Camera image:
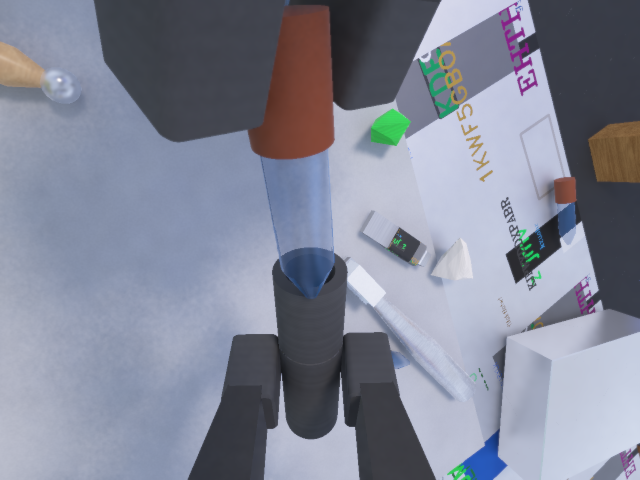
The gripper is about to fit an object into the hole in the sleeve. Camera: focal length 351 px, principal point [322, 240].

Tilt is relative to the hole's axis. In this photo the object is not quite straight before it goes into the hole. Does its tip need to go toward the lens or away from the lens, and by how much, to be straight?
Toward the lens, 3°
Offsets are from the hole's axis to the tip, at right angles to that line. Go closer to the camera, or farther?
Farther.
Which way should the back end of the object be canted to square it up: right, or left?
It should be canted right.
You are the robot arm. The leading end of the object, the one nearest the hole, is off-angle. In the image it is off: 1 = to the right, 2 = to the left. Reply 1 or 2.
1
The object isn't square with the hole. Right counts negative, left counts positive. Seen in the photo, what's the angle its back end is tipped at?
4°
